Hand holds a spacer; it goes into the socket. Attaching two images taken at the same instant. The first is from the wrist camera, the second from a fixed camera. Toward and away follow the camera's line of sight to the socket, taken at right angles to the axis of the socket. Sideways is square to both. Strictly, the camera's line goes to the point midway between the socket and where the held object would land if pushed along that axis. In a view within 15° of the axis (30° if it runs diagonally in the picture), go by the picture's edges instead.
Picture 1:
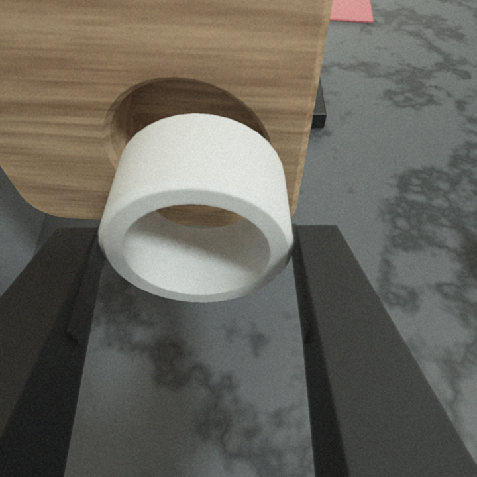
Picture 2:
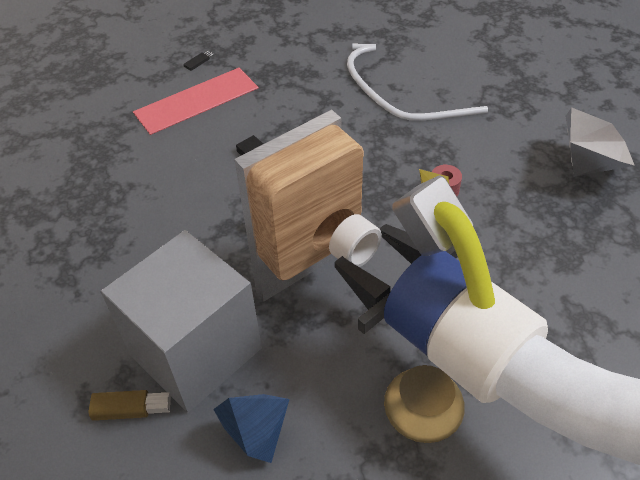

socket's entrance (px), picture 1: (188, 156)
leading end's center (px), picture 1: (202, 187)
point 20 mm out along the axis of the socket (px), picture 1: (170, 228)
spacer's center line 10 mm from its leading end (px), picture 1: (199, 223)
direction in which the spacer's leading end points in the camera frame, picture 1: [-0.01, -0.77, 0.64]
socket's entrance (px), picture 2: (333, 230)
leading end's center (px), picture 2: (346, 235)
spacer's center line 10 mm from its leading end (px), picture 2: (357, 242)
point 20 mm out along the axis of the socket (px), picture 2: (351, 248)
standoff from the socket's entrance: 9.0 mm
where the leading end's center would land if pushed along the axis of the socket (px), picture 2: (338, 227)
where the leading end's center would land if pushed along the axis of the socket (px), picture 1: (208, 157)

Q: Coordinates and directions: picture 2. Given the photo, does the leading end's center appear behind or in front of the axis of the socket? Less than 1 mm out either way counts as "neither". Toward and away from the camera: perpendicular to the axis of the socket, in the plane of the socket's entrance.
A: behind

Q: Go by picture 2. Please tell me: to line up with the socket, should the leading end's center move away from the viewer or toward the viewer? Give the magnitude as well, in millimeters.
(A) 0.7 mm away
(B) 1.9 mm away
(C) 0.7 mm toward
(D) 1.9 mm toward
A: D

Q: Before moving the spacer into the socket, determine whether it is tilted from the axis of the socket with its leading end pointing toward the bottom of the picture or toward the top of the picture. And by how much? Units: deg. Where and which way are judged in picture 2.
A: 6 deg down

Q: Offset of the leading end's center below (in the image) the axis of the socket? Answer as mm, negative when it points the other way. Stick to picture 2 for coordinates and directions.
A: -4.0
